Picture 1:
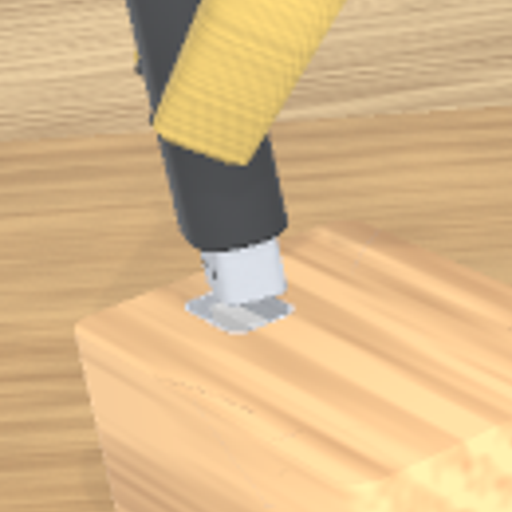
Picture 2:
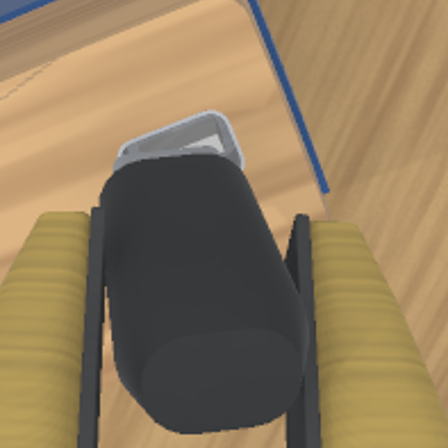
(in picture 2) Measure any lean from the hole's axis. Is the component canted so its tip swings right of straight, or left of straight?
Left

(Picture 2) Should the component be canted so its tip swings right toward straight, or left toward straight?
Right

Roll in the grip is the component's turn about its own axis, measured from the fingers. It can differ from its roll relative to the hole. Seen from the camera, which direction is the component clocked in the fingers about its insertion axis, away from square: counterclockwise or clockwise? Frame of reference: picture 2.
counterclockwise

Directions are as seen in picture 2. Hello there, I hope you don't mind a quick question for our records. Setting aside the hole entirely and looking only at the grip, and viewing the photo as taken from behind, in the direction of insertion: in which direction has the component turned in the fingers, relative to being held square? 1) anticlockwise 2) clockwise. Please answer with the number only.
1

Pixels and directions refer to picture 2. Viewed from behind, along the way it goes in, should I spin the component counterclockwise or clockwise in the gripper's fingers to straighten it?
clockwise

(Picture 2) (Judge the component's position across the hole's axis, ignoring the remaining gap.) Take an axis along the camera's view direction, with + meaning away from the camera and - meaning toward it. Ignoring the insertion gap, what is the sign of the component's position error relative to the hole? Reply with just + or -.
+

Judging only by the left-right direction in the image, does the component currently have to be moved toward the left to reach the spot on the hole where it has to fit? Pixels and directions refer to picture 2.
No

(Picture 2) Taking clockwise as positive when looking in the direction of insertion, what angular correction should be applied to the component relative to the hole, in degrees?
-18°

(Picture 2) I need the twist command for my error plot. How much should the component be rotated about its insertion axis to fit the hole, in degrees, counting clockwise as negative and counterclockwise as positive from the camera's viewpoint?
18°
